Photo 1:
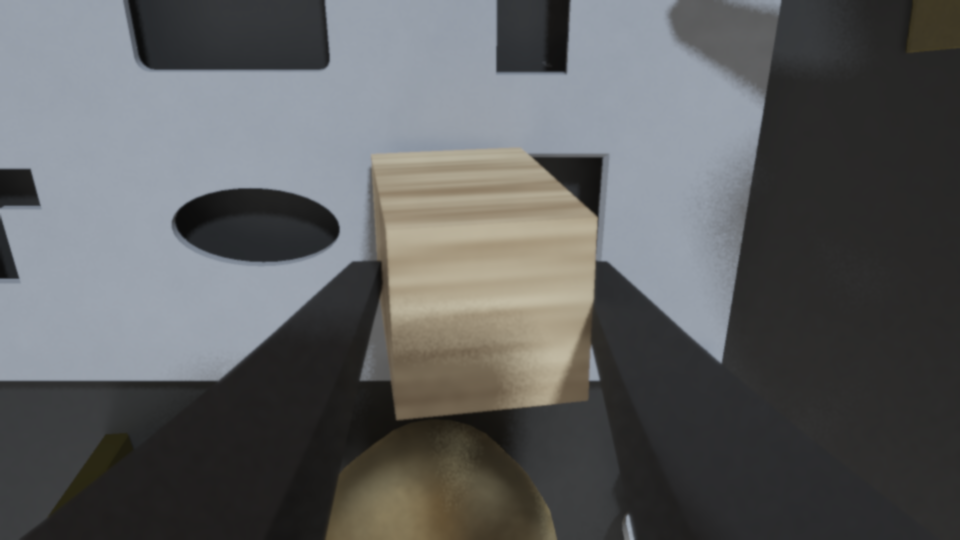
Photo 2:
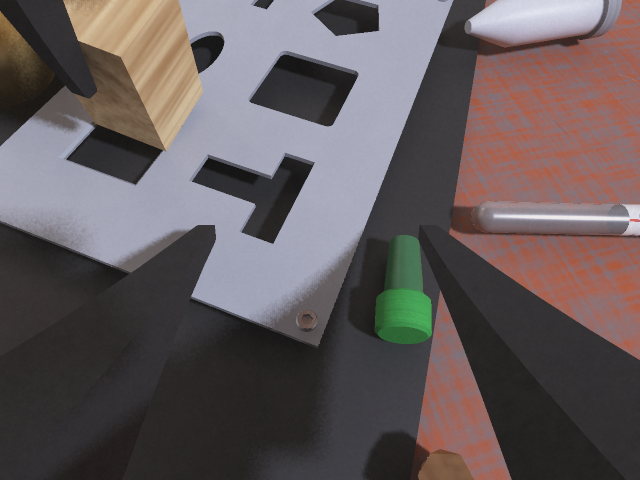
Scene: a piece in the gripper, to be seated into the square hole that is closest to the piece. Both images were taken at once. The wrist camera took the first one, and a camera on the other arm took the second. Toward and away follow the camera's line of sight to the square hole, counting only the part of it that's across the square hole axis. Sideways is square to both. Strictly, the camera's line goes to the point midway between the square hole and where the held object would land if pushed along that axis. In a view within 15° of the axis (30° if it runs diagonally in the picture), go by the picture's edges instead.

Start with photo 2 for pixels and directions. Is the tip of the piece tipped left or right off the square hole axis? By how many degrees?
right, 4°
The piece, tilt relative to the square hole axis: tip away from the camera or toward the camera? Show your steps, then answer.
If it were straight, the piece would be seen about 50° from end-on
It's seen about 39° from end-on
Its back end leans 50 - 39 = 11° toward the camera, so its tip points away from the camera
Answer: away
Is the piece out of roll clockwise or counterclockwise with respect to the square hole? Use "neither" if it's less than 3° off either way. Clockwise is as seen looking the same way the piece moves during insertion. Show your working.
Across its tip, its midline runs from (130, 137) to (169, 79)
Matched to the square hole, that would run from (130, 137) to (169, 79)
So it's rolled about 0°
Answer: neither
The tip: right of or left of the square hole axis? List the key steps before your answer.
Tip at (150, 107), square hole at (122, 141)
Gap along the axis ≈ 3.8 mm
Pushed straight in, it lands at (153, 115)
Its miss has a component of 38.2 px right
Scale that way ≈ 2.85 px/mm
Offset = 38.2 / 2.85 = 13.4 mm
Answer: right
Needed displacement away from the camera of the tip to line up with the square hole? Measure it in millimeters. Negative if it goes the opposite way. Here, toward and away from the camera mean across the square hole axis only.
-8.4
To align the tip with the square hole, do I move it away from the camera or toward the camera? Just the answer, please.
toward
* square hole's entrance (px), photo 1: (527, 228)
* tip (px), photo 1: (448, 222)
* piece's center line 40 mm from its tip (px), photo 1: (486, 303)
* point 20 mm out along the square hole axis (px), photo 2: (102, 96)
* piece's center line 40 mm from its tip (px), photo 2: (110, 20)
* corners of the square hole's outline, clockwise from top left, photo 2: (112, 103), (179, 126), (134, 182), (62, 156)
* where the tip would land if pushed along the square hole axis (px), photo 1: (449, 215)
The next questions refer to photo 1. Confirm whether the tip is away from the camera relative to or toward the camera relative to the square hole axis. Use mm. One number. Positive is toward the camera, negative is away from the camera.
3.2
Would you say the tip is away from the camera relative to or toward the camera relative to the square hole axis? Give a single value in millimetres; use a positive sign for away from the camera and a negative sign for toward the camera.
-3.2
